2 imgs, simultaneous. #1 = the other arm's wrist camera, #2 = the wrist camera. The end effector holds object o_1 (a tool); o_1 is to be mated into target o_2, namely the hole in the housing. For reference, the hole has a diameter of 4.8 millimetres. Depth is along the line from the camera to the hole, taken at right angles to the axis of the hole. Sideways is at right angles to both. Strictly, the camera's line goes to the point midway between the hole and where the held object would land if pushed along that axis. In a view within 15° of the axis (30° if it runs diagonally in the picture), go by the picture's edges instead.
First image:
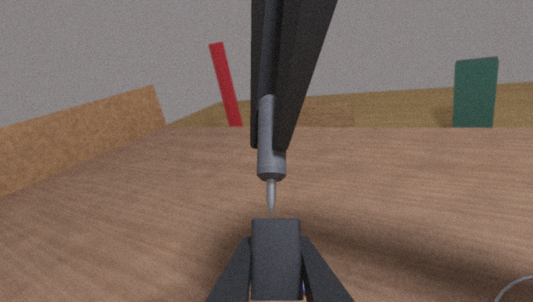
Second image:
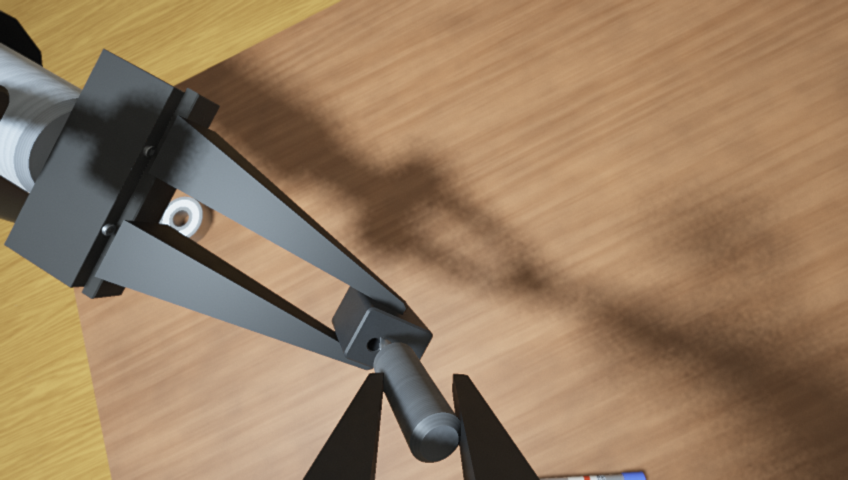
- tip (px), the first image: [271, 215]
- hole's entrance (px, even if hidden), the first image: [280, 219]
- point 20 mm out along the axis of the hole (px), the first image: [279, 174]
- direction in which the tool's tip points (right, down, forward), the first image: [-0.01, 0.95, -0.30]
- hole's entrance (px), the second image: [374, 345]
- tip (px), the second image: [381, 337]
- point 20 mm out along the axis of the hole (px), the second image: [389, 373]
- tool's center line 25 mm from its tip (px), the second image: [401, 374]
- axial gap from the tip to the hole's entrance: 2 mm
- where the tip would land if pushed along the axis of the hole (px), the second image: [379, 335]
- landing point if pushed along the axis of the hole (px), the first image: [271, 219]

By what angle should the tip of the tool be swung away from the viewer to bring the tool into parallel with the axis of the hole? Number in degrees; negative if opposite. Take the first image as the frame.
0

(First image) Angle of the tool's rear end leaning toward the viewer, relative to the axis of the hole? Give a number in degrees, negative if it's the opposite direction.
0

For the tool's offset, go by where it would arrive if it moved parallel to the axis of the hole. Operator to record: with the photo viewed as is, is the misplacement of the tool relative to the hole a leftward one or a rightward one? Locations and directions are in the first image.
Leftward

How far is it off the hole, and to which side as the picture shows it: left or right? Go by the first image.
4 mm to the left

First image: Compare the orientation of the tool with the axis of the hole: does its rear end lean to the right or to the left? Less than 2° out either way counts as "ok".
ok

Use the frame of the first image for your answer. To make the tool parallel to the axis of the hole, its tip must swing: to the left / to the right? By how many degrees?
1° right

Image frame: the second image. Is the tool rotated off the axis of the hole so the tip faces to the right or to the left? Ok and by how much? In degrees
1° right
